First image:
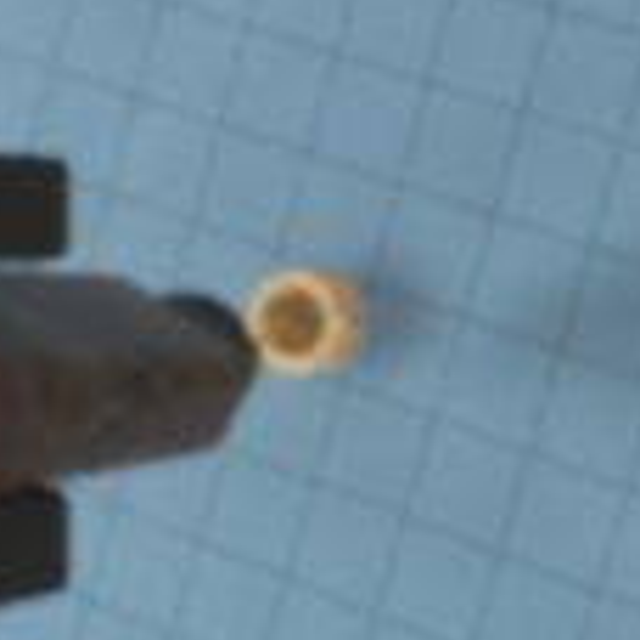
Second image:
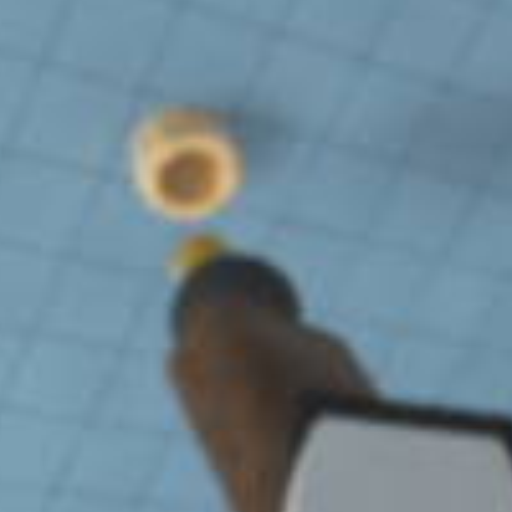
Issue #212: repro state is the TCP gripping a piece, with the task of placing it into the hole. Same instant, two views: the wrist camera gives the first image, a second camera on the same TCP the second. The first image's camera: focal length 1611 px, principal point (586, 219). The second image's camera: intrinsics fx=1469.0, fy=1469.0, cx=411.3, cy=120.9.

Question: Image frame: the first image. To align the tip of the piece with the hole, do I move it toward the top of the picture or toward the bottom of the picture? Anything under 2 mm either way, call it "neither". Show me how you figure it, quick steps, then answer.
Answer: Tip at (236, 357), hole at (293, 322)
Gap along the axis ≈ 11.7 mm
Pushed straight in, it lands at (285, 349)
Its miss has a component of 25.1 px toward the bottom of the picture
Scale that way ≈ 8.74 px/mm
Offset = 25.1 / 8.74 = 2.9 mm
Answer: up
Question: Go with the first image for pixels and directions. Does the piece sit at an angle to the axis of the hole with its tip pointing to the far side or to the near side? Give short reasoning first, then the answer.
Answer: If it were straight, the piece would be seen about 29° from end-on
It's seen about 23° from end-on
Its rear end leans 29 - 23 = 6° to the near side, so its tip points to the far side
Answer: far side
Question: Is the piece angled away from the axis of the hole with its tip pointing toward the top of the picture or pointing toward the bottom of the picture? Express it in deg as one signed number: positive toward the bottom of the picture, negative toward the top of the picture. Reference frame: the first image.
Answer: 2
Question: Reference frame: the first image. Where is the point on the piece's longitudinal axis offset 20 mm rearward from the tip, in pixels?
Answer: (153, 363)
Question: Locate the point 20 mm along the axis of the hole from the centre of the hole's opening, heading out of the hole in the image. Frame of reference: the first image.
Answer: (205, 334)
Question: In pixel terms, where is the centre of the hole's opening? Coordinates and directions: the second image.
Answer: (191, 178)
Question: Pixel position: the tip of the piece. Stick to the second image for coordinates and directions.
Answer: (200, 256)
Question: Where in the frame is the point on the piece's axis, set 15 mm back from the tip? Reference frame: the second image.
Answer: (242, 331)
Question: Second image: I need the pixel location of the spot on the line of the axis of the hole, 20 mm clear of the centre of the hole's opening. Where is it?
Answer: (227, 277)
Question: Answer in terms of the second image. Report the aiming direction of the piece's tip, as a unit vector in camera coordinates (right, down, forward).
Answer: [-0.41, -0.45, 0.80]
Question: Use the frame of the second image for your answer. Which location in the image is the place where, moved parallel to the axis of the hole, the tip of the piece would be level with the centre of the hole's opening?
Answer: (180, 200)
